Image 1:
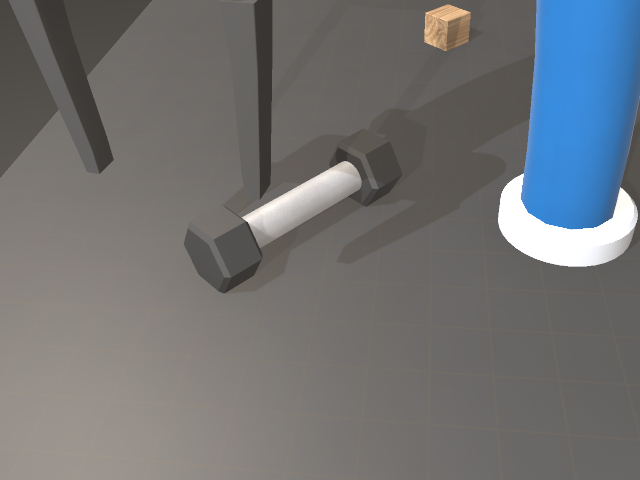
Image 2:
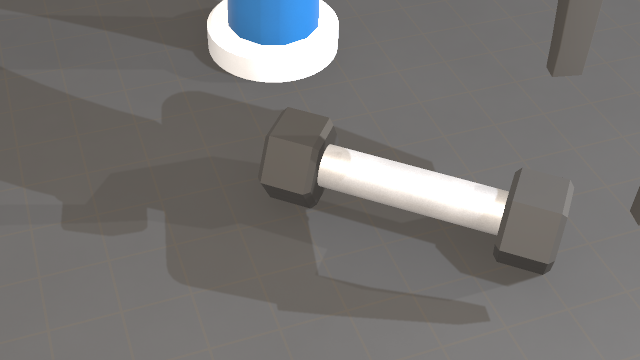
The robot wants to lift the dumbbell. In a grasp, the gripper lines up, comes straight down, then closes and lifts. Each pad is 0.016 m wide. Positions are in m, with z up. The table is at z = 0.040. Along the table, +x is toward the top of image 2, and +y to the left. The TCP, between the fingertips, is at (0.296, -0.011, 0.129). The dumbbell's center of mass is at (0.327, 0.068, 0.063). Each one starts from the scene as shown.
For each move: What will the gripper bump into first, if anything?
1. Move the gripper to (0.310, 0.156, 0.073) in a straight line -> The dumbbell
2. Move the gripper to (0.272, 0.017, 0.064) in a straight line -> The dumbbell
